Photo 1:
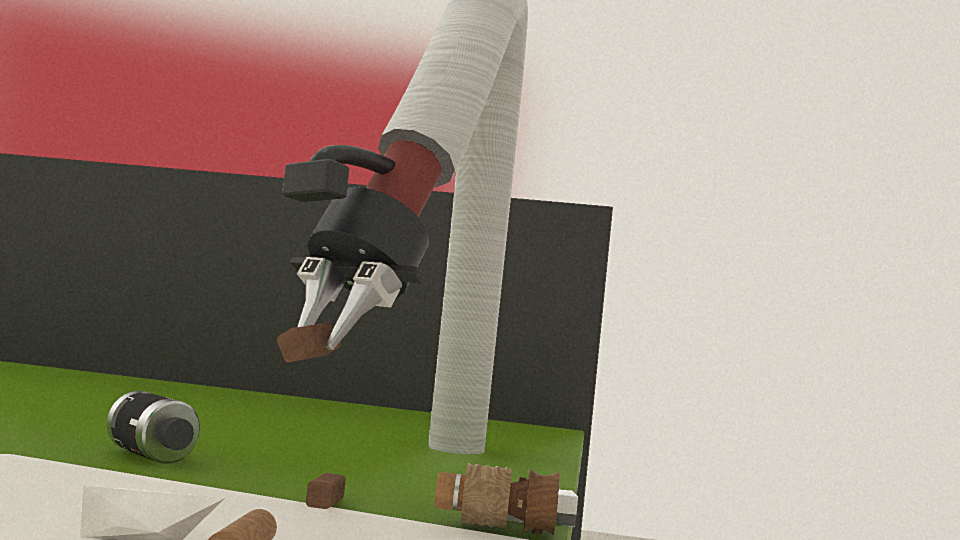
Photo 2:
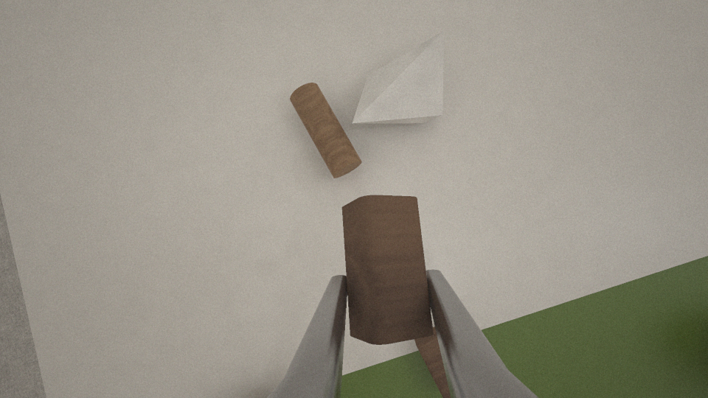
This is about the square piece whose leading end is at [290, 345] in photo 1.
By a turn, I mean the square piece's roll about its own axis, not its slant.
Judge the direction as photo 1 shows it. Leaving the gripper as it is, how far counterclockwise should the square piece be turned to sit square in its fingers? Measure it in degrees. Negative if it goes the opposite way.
-29.8
